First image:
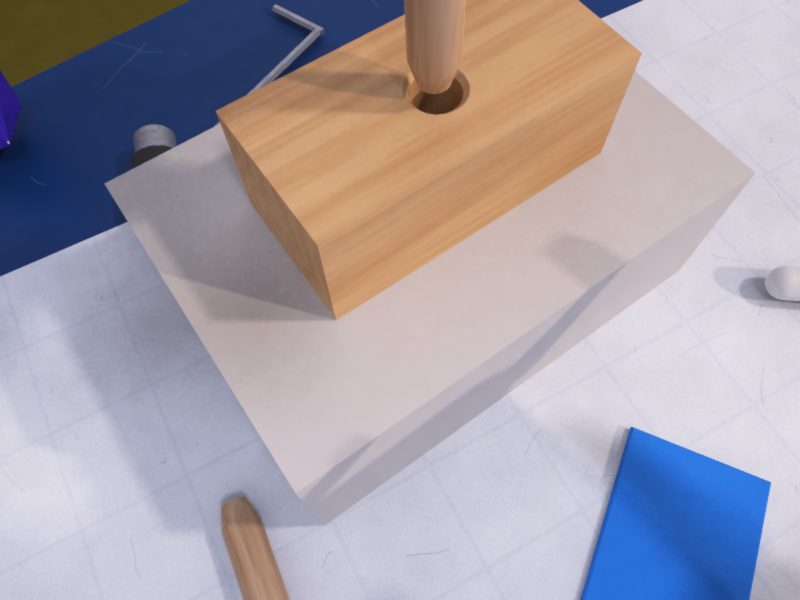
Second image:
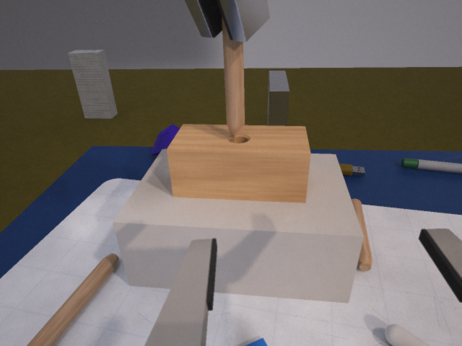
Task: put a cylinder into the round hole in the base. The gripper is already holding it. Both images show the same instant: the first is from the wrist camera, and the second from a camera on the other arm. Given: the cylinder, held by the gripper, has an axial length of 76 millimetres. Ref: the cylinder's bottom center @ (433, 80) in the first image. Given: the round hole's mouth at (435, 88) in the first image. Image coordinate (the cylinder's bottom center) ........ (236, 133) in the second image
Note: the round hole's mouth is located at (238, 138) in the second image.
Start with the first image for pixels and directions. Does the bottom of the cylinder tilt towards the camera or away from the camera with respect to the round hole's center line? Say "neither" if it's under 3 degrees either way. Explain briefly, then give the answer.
Bottom at (433, 80)
10 mm back along its center line: (434, 43)
If it were straight, that would be at (435, 43)
The difference has a component of 0.3 px away from the camera
At about 3.61 px/mm, that's 0.3 / 3.61 = 0.1 mm
Its rear end leans asin(0.1 / 10) = 1° that way, so its bottom points towards the camera
Answer: neither
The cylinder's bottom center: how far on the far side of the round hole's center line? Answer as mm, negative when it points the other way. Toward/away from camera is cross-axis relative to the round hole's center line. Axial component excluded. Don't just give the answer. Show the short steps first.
The first image: bottom at (433, 80), round hole at (435, 88)
The second image: bottom at (236, 133), round hole at (238, 138)
Let g be the gap along the axis, d the offset away from the first image's camera, and s the offset to the right in the first image
s ≈ -0.5 mm
In the first image it looks 1.6 mm out along the axis: 0.7 g + 0.72 d = 1.6
In the second image it looks -1.6 mm across the axis (right is positive): 0.7 d + 0.71 s = -1.6
Solving: g = 4.1 mm, d = -1.8 mm
Answer: -1.8
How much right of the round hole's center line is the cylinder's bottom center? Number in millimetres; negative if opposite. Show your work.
Bottom at (433, 80), round hole at (435, 88)
Gap along the axis ≈ 4.1 mm
Pushed straight in, it lands at (433, 94)
Its miss has a component of 2.4 px left
Scale that way ≈ 4.52 px/mm
Offset = 2.4 / 4.52 = 0.5 mm
Answer: -0.5
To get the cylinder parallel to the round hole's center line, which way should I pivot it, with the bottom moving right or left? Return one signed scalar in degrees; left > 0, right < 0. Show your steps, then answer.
Bottom at (433, 80)
10 mm back along its center line: (434, 43)
If it were straight, that would be at (435, 43)
The difference has a component of 1.3 px left
At about 4.98 px/mm, that's 1.3 / 4.98 = 0.3 mm
Its rear end leans asin(0.3 / 10) = 2° that way, so its bottom points right
Answer: 2
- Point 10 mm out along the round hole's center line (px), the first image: (437, 53)
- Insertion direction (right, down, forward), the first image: [0.01, 0.44, 0.90]
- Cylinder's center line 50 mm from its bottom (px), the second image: (233, 51)
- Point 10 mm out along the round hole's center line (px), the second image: (238, 124)
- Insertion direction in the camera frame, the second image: [0.03, 0.86, 0.50]
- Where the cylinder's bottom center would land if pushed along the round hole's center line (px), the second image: (236, 139)
